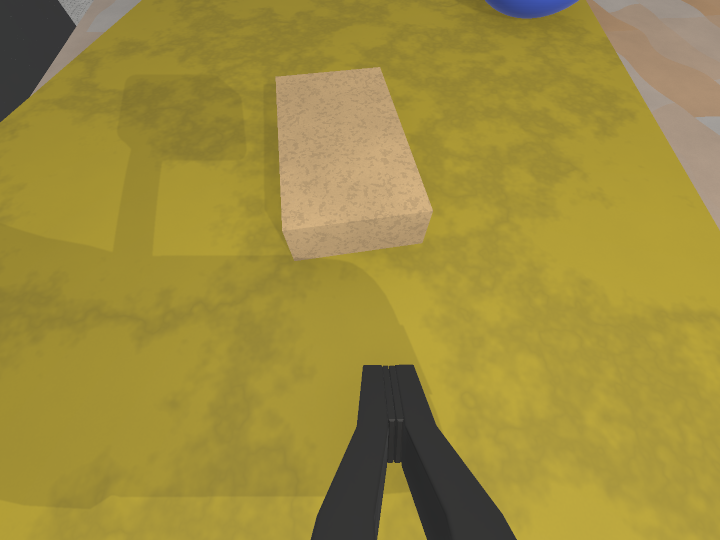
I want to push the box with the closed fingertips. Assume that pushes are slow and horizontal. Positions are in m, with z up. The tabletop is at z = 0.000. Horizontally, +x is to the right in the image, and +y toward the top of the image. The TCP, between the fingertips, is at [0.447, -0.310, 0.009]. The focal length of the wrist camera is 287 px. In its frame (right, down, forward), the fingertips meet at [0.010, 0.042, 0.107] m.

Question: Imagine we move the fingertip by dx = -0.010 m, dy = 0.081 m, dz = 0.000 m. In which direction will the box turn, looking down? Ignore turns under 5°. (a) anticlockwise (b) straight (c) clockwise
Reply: b

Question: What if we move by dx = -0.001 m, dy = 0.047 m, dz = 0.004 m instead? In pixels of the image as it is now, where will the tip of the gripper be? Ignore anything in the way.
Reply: [381, 269]
